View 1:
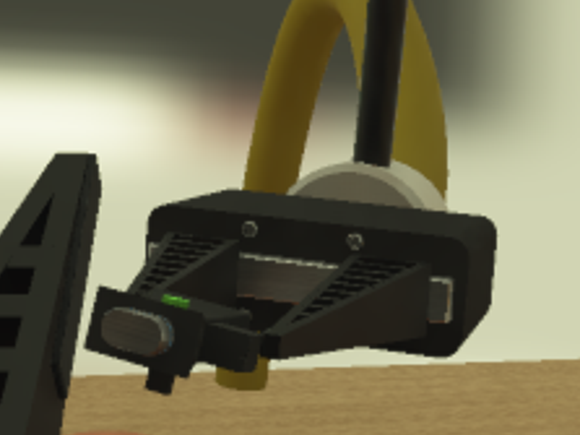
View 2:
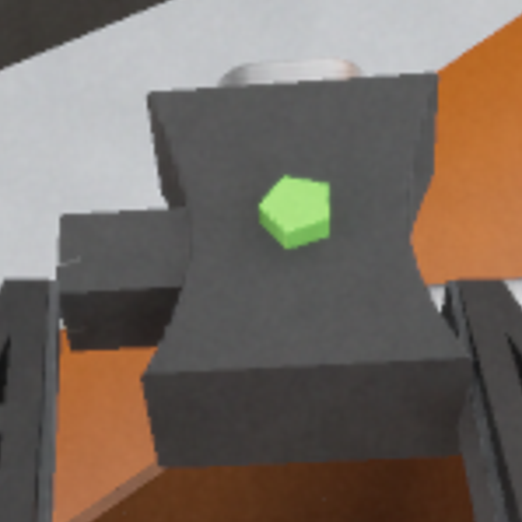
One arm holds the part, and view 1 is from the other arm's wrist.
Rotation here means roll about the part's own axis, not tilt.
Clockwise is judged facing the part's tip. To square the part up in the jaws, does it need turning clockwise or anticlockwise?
anticlockwise
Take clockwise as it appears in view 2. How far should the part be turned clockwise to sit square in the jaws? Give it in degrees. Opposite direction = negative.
7
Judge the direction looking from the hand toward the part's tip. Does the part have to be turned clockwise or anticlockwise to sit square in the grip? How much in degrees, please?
7° clockwise
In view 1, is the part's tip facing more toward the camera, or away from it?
toward
